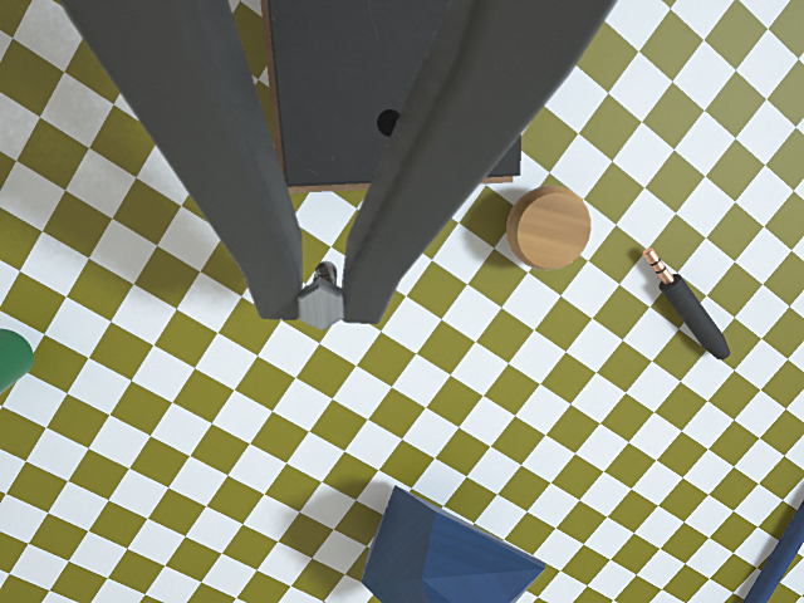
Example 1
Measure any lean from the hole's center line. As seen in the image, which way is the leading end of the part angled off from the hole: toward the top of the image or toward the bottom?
top

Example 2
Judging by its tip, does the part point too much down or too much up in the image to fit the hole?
up

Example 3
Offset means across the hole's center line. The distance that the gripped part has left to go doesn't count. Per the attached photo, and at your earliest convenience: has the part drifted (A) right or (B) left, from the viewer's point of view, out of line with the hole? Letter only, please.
B

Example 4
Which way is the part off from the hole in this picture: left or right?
left

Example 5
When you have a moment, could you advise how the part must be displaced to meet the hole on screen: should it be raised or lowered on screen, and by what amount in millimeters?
Raised, 38 mm
